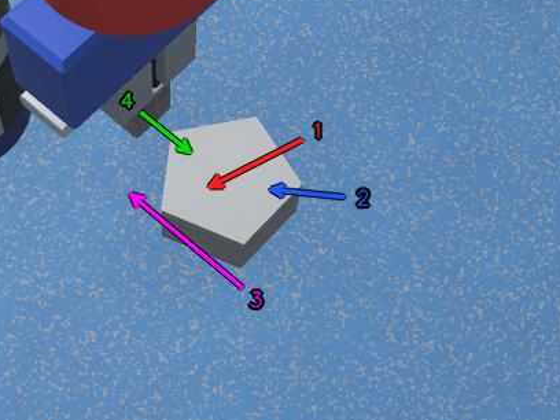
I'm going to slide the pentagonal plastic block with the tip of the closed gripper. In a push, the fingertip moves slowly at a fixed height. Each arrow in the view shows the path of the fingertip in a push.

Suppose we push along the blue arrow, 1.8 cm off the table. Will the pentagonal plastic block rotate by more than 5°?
No
